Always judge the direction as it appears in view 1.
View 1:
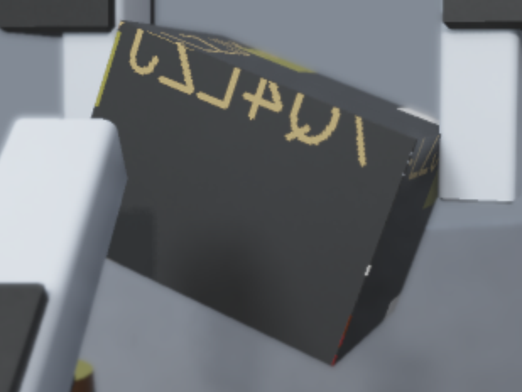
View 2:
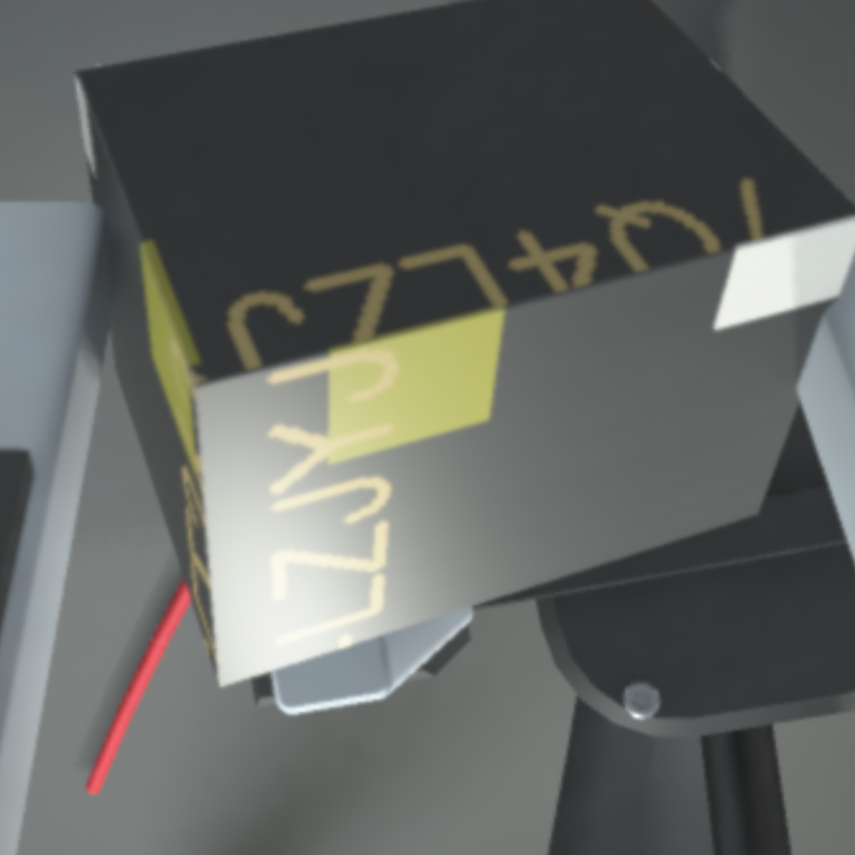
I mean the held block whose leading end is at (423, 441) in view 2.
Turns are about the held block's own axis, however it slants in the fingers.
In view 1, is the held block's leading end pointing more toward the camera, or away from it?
toward
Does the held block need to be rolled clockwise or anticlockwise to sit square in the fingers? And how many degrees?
anticlockwise, 20°
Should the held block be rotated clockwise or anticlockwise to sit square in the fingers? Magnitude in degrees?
anticlockwise, 20°
